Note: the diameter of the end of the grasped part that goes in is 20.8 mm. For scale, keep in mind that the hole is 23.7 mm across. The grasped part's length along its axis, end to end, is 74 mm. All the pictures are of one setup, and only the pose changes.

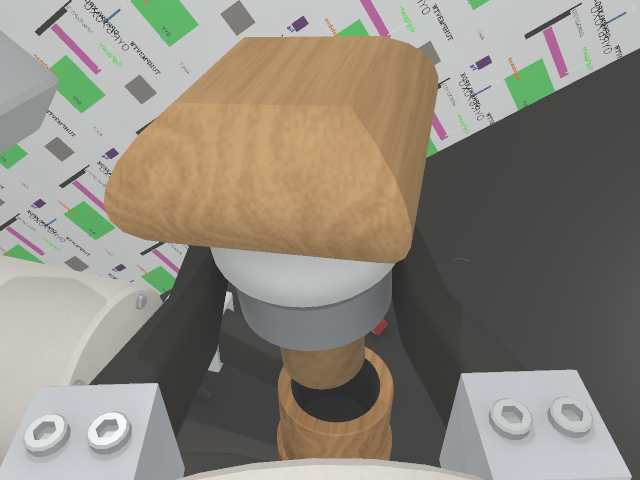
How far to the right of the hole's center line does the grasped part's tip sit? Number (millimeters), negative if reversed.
-3.1
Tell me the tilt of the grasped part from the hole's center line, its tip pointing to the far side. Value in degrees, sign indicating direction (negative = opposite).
0.3
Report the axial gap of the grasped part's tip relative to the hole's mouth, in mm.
10.8

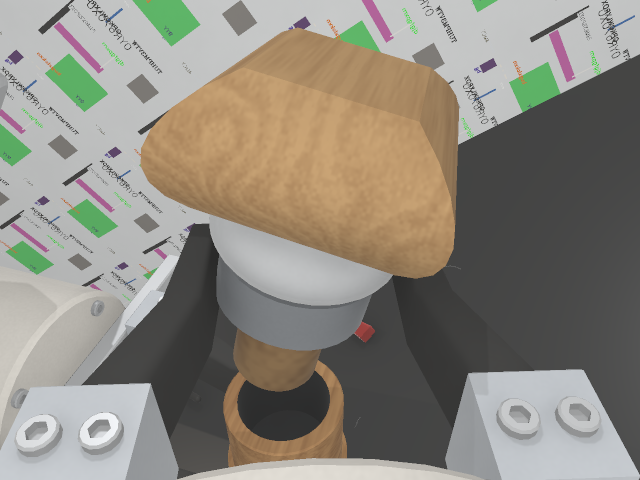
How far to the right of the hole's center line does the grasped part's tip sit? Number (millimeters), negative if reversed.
-1.5
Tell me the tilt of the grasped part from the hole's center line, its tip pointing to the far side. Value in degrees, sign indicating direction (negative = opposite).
-0.3
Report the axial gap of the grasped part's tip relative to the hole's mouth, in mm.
10.6

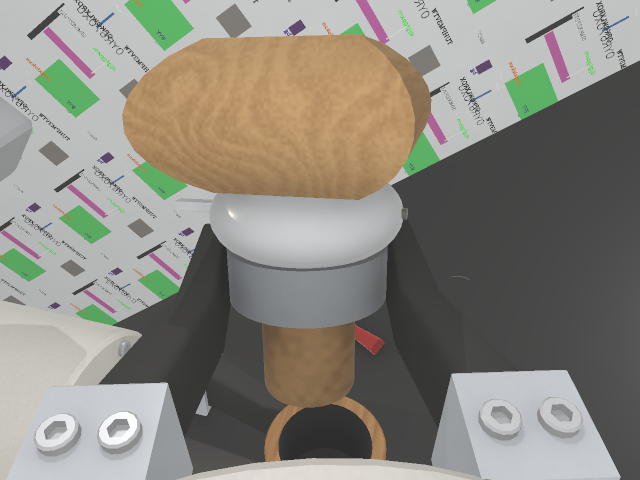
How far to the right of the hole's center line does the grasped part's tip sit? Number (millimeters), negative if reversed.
-3.6
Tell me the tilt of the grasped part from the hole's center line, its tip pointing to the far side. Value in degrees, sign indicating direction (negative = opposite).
-20.8
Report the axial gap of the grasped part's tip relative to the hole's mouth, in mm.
20.9

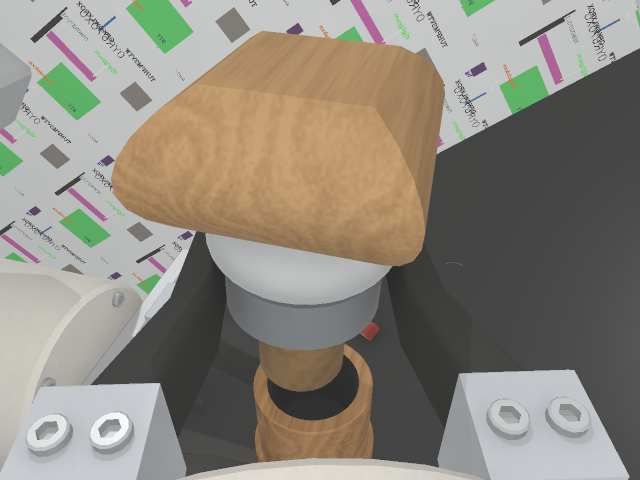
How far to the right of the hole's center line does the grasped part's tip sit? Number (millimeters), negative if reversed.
-2.8
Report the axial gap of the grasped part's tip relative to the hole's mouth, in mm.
6.9
